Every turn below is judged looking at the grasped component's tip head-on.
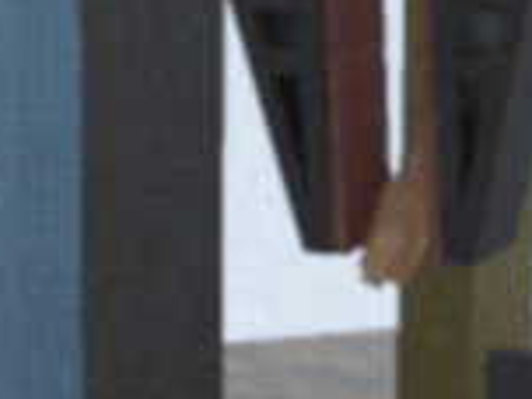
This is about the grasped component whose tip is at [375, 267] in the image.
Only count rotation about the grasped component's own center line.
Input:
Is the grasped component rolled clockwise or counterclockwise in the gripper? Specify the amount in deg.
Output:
clockwise, 29 degrees
